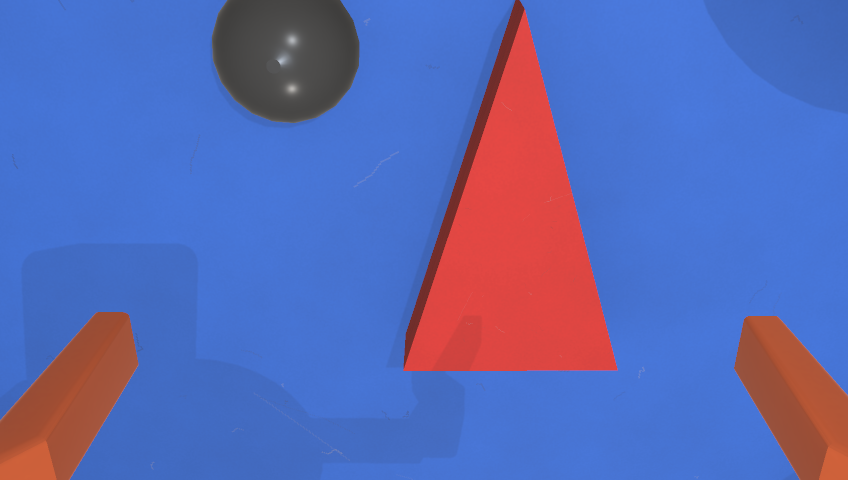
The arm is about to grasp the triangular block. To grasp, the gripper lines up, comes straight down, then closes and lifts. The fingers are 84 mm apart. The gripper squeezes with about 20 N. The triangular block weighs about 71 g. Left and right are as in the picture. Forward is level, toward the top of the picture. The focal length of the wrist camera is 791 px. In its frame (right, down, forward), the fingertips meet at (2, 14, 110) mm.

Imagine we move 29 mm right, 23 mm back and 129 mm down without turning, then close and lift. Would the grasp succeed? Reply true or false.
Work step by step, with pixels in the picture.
Open fingertips: (392, 168) and (675, 169)
Their height above the table: 5 mm
Way in: clear.
The fingers overlap it by 17 mm from their tips.
Width at the pads: 30 mm
Once gripped, the pads press on it about 15° from head-on.
Weight: about 71 g
Center of mass: (511, 250), 24 mm horizontally from the middle of where it's gripped
The pads can hold that.
Answer: true

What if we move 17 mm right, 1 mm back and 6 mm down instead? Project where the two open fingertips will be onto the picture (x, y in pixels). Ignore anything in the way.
(263, 325) and (838, 328)

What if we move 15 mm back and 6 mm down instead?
(161, 400) and (709, 404)

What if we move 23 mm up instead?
(65, 450) and (808, 456)

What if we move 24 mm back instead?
(158, 472) and (711, 477)

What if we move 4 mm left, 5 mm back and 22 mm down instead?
(162, 292) and (666, 295)

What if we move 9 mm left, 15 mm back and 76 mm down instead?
(217, 218) and (575, 219)
